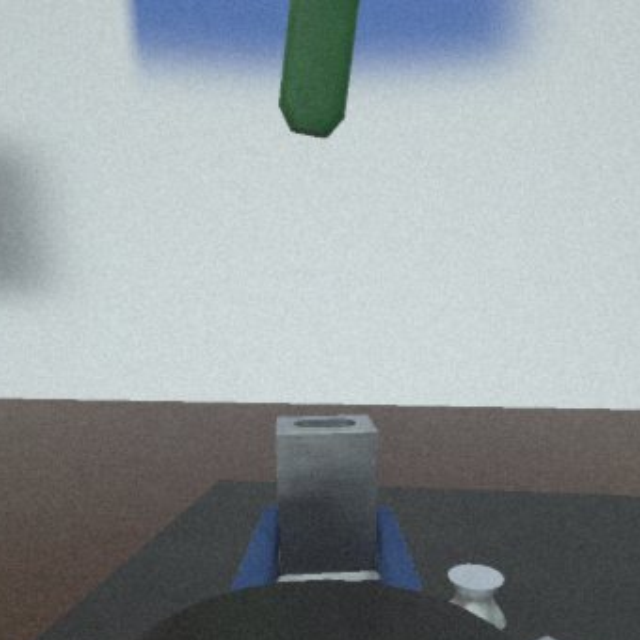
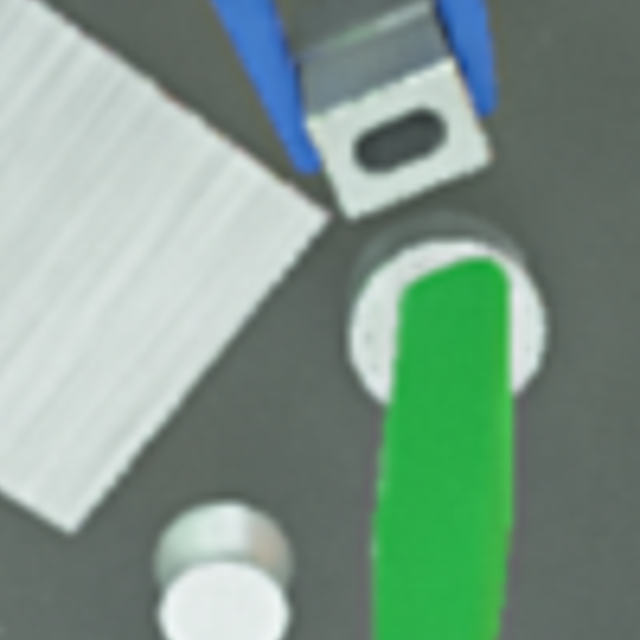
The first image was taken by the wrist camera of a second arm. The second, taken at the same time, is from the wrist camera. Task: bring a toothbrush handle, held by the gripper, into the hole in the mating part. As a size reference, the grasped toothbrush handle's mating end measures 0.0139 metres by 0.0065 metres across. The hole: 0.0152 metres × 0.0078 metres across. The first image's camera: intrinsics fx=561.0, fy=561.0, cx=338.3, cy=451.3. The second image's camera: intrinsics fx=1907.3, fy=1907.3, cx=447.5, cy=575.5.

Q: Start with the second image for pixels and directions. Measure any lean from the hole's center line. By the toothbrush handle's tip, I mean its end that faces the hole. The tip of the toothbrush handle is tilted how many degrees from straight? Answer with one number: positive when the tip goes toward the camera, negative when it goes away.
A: +5°
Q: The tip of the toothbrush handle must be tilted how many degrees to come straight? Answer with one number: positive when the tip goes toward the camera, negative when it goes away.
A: -5°
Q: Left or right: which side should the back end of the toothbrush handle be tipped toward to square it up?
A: Right
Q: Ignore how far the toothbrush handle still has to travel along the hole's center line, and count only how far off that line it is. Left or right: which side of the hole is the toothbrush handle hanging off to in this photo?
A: right
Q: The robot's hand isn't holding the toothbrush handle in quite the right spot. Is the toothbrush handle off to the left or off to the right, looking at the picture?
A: It's off to the right.
